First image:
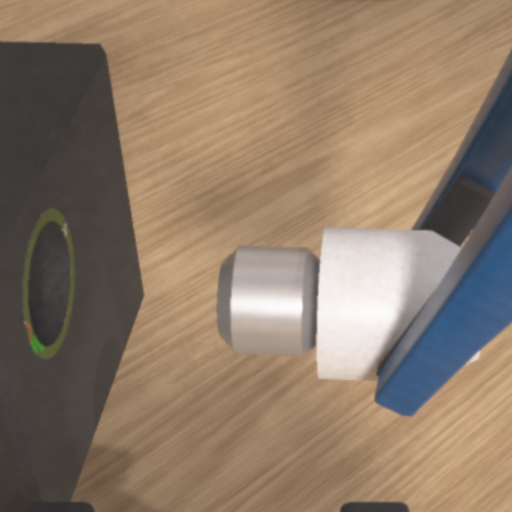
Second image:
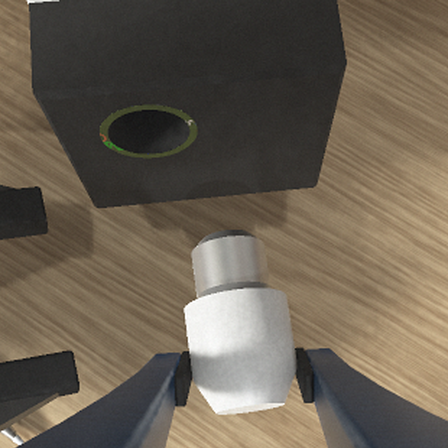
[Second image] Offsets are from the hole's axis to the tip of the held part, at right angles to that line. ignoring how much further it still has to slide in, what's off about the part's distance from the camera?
it's too far
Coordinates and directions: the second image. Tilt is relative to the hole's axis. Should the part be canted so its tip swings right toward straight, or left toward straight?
Right
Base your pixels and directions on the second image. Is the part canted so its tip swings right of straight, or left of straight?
Left
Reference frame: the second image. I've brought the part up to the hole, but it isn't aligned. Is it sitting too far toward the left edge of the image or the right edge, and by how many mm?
The right edge, 14 mm
